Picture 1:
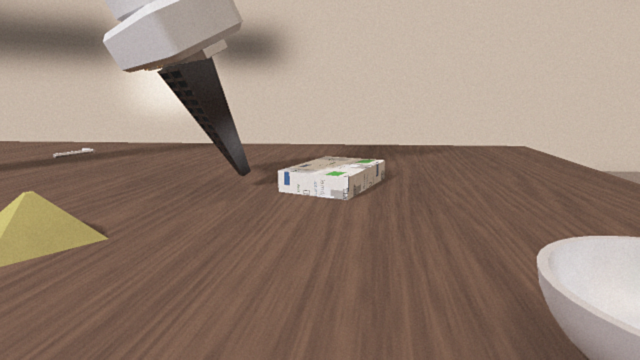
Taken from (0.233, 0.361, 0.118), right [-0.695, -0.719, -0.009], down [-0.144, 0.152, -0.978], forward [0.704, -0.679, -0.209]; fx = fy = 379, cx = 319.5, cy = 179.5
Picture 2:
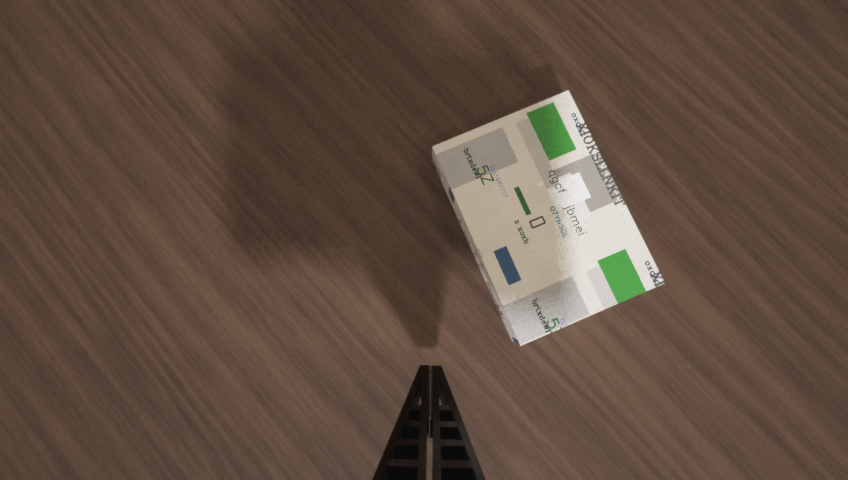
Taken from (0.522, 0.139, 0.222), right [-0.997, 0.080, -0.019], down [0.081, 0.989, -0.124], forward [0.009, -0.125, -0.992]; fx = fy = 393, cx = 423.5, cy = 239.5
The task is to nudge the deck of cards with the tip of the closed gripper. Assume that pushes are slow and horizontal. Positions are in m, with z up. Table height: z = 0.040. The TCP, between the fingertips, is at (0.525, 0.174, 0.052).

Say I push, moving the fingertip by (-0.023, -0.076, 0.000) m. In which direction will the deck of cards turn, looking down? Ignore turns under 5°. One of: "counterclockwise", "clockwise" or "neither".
clockwise

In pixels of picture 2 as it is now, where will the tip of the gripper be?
(467, 192)

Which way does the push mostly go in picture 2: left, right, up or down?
up

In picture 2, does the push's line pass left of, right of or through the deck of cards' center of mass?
Left of it

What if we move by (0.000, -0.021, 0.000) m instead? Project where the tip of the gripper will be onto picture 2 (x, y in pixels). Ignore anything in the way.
(426, 323)
